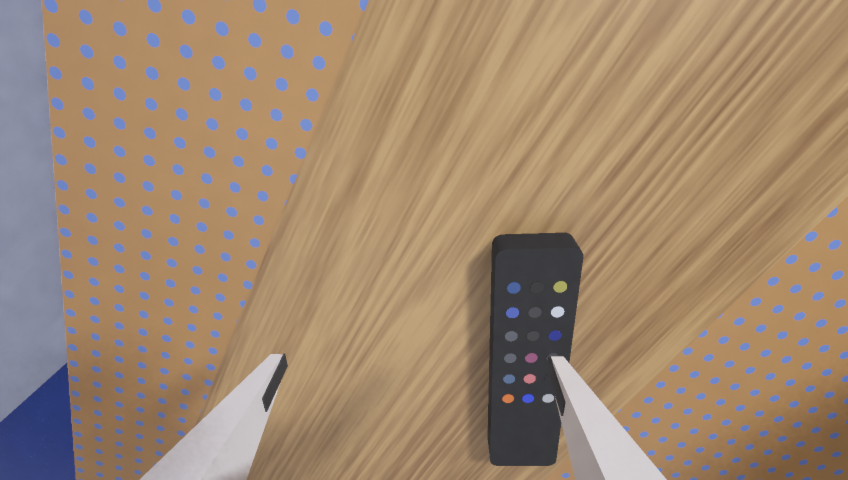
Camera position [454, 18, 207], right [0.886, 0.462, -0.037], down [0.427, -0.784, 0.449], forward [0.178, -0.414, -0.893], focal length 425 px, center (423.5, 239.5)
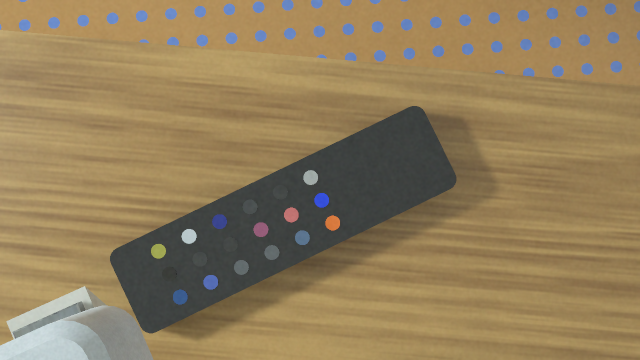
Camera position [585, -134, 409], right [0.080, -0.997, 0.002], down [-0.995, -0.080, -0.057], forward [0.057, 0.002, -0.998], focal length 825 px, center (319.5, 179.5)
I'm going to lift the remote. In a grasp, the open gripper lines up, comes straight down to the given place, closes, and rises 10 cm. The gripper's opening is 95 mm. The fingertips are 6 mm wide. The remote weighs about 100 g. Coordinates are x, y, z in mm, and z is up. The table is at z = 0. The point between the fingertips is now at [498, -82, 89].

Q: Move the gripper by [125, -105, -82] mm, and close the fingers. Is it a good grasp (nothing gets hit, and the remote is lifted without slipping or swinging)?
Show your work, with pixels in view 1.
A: Open fingertips: [444, 445] and [583, 447]
Their height above the table: 7 mm
Way in: clear.
The fingers overlap it by 11 mm from their tips.
Width at the pads: 43 mm
Once gripped, the pads press on it head-on.
Weight: about 100 g
Center of mass: [527, 362], 78 mm horizontally from the middle of where it's gripped
The pads can hold that.
Answer: Yes

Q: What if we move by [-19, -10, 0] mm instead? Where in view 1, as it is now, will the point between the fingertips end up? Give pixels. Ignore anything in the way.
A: [357, 359]
